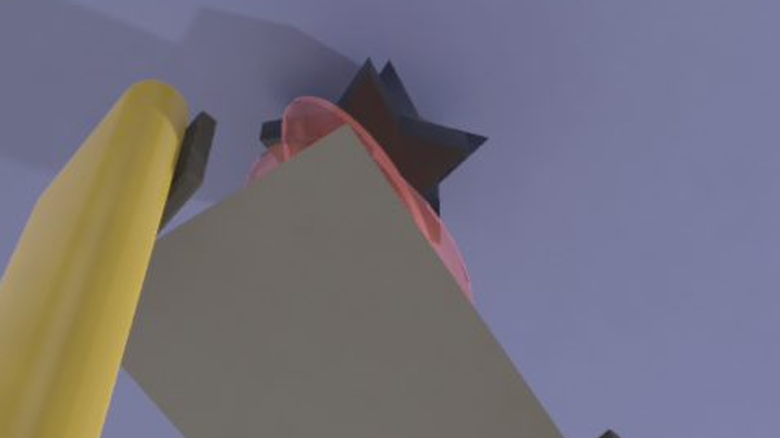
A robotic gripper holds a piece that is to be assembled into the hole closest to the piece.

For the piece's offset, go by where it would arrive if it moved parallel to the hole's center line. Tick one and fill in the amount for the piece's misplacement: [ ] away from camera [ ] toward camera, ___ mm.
Toward camera, 3.4 mm
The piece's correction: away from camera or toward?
Away from the camera.
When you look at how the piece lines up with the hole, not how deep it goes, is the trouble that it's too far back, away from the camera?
No
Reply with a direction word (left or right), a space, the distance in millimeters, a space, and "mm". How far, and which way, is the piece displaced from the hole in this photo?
left 3.3 mm
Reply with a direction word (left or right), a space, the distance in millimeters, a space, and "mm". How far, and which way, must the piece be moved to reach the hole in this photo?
right 3.3 mm
